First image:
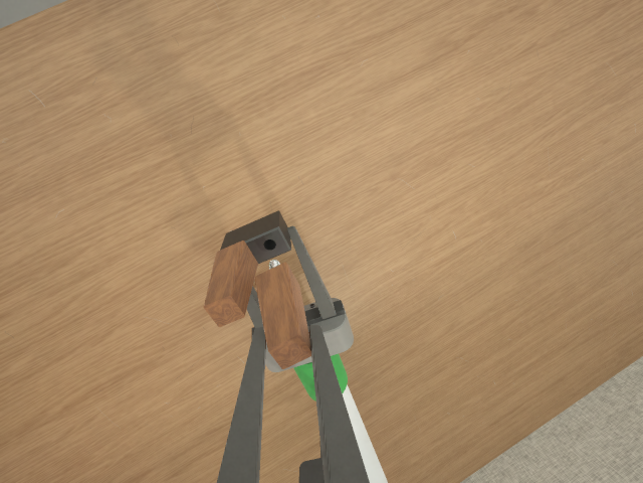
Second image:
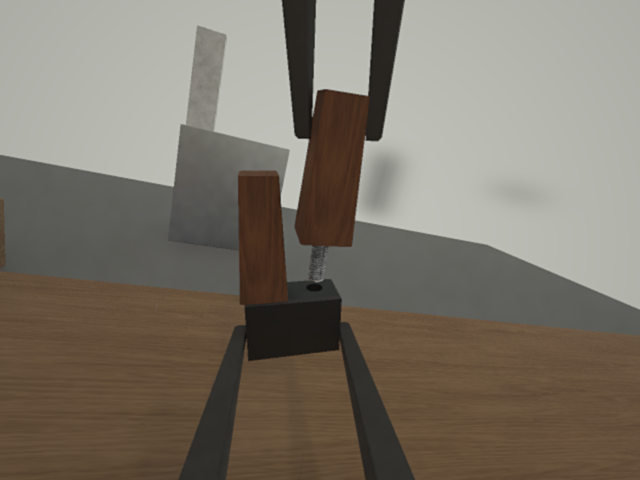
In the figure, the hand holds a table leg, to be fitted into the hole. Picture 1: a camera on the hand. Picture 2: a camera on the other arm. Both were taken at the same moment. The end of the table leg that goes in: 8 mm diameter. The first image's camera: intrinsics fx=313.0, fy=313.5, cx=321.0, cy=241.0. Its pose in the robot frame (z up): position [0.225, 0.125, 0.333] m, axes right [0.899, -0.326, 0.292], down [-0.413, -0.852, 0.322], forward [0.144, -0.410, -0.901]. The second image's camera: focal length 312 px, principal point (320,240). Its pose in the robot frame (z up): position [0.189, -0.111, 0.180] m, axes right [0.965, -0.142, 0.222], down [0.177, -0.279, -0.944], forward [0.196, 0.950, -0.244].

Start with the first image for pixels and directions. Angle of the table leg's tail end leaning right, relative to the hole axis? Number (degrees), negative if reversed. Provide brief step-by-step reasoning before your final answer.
Tip at (274,264)
50 mm back along its center line: (282,309)
If it were straight, that would be at (272,308)
The difference has a component of 10.2 px right
At about 1.73 px/mm, that's 10.2 / 1.73 = 5.9 mm
Its tail end leans asin(5.9 / 50) = 7° that way, so its tip points left
Final answer: 7
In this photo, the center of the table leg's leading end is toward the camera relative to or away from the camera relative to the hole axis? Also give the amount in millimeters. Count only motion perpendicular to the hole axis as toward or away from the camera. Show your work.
The first image: tip at (274,264), hole at (270,244)
The second image: tip at (315,278), hole at (314,287)
Let g be the gap along the axis, d the offset away from the first image's camera, and s the offset to the right in the first image
s ≈ 3.8 mm
In the first image it looks 13.7 mm out along the axis: 0.46 g + 0.89 d - 0.02 s = 13.7
In the second image it looks 4.6 mm out along the axis: 0.88 g - 0.45 d - 0.14 s = 4.6
Solving: g = 10.9 mm, d = 9.9 mm
Final answer: Away, 9.9 mm
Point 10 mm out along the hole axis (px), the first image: (269,251)
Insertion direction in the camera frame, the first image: [-0.11, -0.45, 0.88]
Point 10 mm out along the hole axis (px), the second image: (314,270)
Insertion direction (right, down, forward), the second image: [-0.02, 0.94, 0.34]
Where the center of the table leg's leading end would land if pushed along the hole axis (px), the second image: (315,297)
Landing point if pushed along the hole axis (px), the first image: (274,256)
